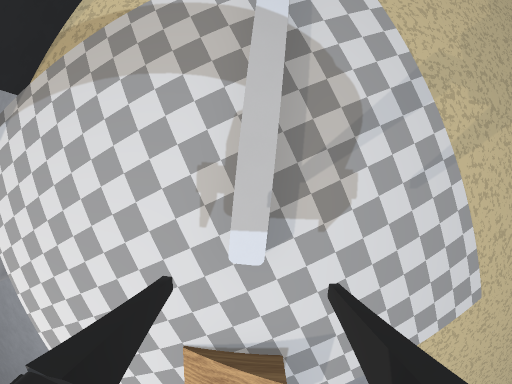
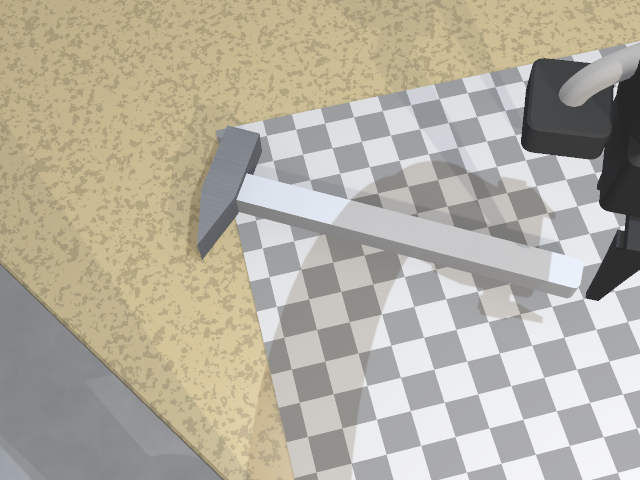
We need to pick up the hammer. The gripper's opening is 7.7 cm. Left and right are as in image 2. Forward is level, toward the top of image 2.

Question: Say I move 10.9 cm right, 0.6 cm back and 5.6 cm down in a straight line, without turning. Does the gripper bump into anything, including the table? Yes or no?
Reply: Yes
